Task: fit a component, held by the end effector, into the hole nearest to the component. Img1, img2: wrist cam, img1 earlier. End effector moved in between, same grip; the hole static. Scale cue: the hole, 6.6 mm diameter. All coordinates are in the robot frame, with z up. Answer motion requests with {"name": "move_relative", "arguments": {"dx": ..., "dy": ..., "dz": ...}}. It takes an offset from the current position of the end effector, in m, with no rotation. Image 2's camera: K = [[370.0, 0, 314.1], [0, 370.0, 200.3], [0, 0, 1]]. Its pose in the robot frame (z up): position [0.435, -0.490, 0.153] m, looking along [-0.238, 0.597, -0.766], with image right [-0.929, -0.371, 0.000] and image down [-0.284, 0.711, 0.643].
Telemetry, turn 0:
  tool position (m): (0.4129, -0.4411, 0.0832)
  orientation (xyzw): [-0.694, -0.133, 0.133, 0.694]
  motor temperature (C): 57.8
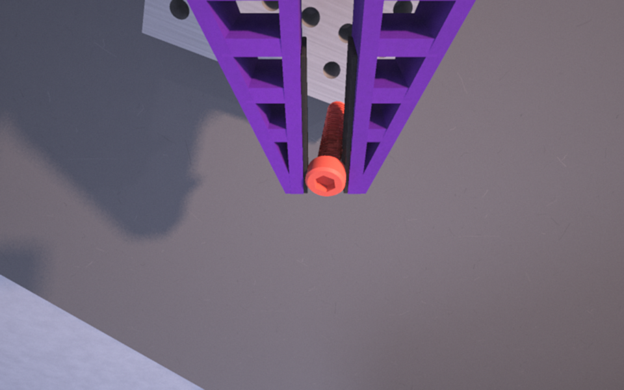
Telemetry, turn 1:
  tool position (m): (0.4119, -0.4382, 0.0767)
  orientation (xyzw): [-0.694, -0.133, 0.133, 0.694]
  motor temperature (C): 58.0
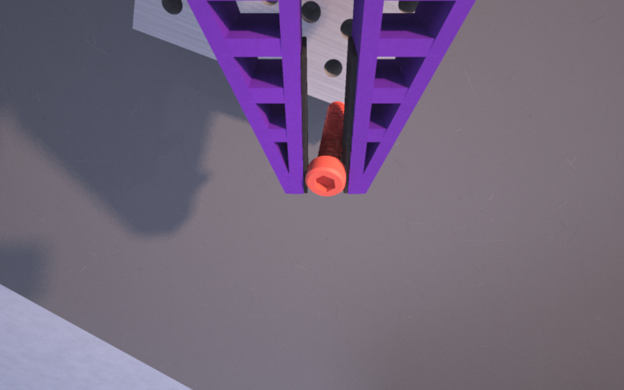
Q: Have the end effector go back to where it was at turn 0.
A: {"name": "move_relative", "arguments": {"dx": 0.0010, "dy": -0.0029, "dz": 0.0065}}

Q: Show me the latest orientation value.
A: [-0.694, -0.133, 0.133, 0.694]

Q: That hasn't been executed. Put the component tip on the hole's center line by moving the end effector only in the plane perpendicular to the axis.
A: {"name": "move_relative", "arguments": {"dx": 0.0001, "dy": 0.0000, "dz": 0.0000}}
